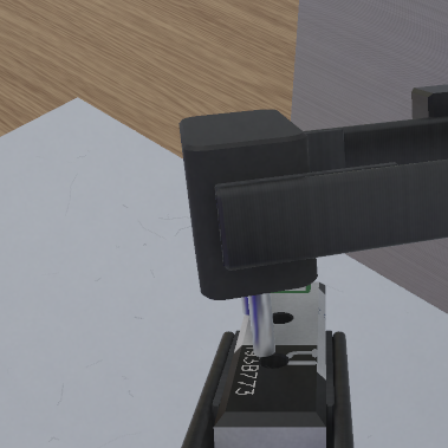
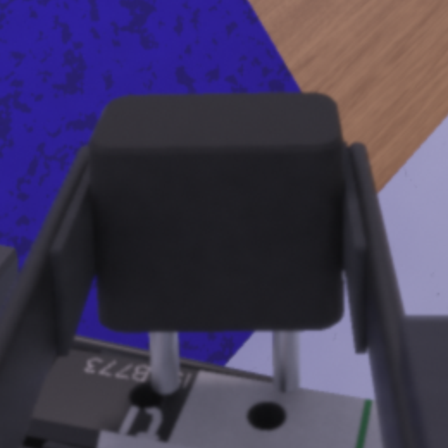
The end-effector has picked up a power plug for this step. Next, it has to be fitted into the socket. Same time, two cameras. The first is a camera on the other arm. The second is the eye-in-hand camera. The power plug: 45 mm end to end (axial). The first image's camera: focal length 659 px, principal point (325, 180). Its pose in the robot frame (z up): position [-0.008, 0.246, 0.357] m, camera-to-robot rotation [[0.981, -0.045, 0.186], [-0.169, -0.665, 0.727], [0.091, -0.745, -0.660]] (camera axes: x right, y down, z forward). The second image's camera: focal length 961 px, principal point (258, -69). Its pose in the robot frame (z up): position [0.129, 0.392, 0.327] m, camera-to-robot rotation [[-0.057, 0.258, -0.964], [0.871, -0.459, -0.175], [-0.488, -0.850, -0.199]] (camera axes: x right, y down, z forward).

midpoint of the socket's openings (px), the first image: (277, 337)
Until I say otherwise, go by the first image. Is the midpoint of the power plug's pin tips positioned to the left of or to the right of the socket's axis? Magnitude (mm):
4 mm left
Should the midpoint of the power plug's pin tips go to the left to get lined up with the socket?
no
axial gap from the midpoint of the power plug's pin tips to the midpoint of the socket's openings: 0 mm
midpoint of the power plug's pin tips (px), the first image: (258, 331)
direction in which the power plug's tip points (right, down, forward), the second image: [0.02, 0.98, 0.19]
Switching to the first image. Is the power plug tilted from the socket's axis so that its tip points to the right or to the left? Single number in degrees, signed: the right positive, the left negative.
4
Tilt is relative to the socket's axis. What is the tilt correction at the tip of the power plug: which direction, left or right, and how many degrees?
Left, 4°
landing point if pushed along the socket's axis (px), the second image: (226, 388)
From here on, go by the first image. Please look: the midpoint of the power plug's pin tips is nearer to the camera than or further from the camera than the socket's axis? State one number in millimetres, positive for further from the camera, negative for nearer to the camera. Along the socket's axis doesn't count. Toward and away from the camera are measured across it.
2
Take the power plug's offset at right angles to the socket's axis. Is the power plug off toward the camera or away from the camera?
away from the camera
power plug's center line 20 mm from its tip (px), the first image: (249, 243)
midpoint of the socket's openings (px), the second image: (206, 405)
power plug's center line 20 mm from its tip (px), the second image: (222, 269)
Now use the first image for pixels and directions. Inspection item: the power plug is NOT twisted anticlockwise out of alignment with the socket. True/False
False
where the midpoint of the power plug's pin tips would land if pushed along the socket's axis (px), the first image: (258, 333)
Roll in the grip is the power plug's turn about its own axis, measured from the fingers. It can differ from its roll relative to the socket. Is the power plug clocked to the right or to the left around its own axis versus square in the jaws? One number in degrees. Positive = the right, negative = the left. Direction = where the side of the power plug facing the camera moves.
0
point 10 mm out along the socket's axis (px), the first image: (276, 293)
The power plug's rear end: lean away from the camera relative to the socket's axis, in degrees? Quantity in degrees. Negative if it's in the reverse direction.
-1
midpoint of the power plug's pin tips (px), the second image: (226, 386)
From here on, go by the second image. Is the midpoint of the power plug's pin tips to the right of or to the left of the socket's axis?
right
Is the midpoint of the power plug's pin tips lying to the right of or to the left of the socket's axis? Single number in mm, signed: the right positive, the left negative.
3
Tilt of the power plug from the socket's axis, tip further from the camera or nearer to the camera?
nearer
